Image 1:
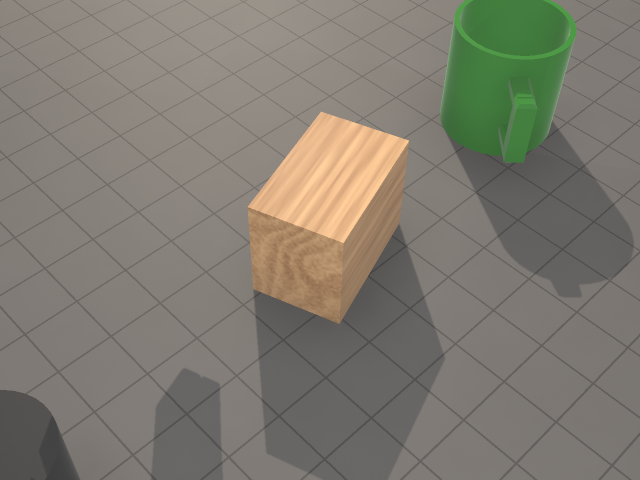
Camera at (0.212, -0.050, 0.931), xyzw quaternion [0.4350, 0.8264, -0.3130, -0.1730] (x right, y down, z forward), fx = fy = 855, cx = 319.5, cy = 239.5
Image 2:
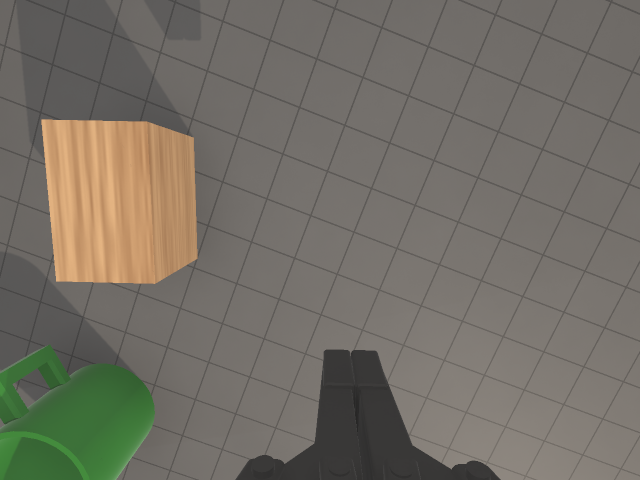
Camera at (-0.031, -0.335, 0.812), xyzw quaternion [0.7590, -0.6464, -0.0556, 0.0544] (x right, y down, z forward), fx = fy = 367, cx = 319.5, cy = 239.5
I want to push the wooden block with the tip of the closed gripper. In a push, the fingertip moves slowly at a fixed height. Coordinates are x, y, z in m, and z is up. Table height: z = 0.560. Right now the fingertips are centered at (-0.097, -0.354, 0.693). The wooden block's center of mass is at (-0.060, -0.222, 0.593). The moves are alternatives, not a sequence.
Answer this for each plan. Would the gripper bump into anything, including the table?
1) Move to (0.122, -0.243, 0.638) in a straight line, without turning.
No.
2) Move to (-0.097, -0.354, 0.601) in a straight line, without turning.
No.
